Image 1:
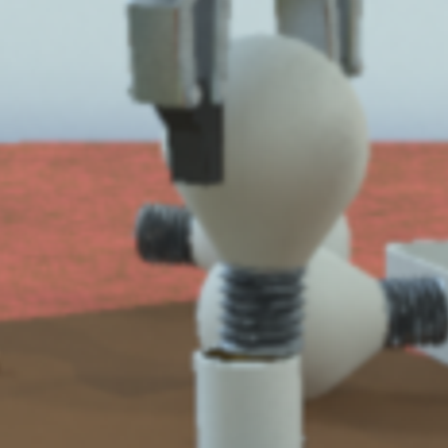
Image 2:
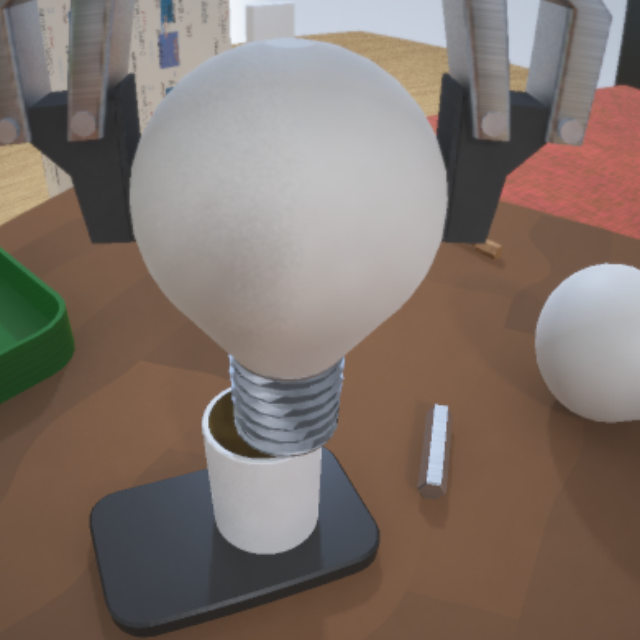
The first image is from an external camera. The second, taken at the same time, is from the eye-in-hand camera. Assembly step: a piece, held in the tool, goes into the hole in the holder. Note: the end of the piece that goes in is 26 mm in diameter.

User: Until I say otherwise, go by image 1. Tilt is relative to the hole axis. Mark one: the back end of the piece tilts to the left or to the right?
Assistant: right

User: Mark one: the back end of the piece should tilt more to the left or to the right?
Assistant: left

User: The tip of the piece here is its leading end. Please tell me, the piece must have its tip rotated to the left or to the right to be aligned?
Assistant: To the right.

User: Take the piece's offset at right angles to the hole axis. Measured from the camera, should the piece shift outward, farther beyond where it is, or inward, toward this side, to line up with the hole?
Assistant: Inward

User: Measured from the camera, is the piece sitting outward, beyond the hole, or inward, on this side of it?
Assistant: Outward

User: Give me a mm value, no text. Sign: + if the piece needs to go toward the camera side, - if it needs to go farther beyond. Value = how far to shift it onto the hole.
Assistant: 4.6

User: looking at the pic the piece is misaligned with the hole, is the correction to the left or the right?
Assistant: to the left

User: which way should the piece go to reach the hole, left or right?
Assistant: left
